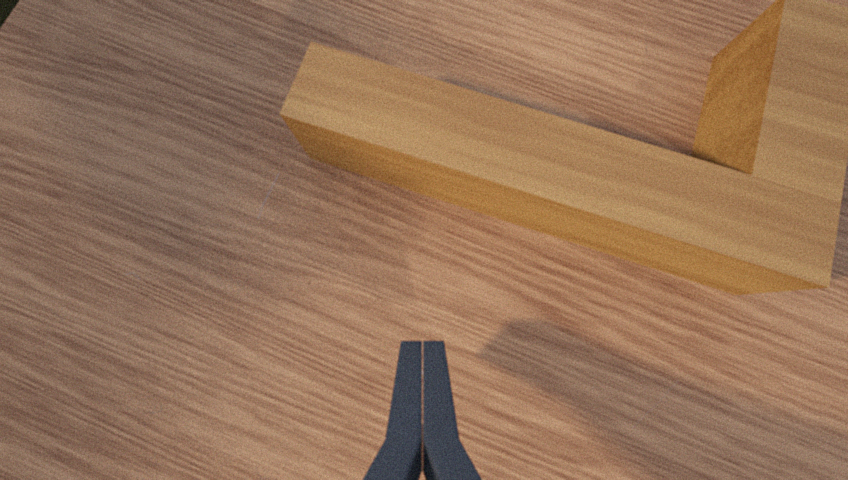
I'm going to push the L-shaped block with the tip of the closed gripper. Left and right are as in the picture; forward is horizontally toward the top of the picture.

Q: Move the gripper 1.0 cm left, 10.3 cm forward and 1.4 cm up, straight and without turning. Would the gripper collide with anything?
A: Yes.
